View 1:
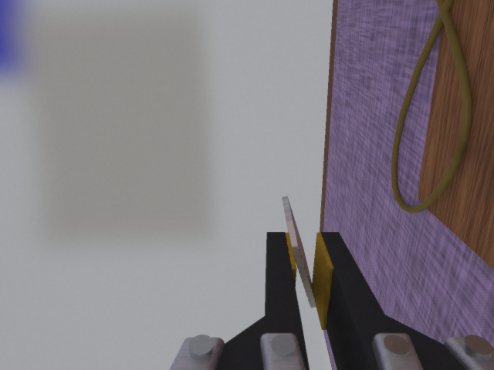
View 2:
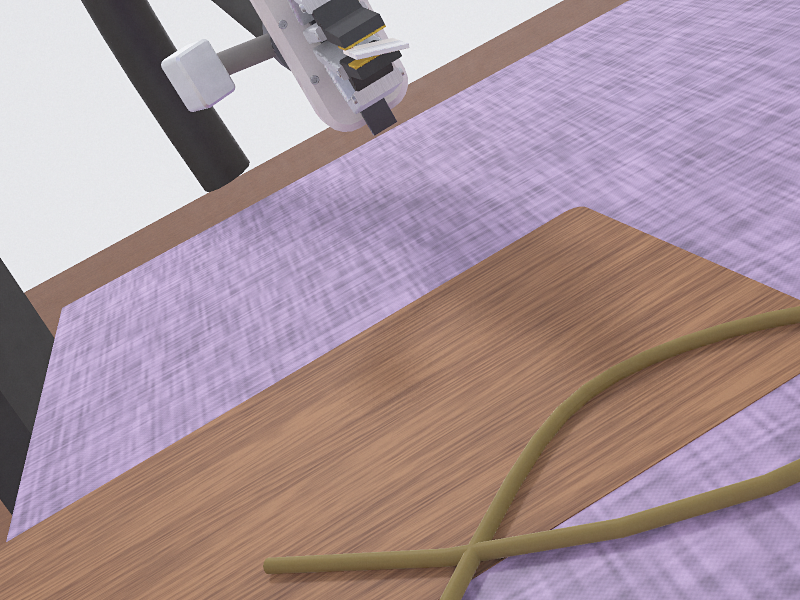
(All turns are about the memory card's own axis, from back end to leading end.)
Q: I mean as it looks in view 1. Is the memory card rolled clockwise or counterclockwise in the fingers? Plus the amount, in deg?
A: 18.0 degrees counterclockwise

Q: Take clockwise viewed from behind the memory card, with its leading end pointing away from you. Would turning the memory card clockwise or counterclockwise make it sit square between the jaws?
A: clockwise
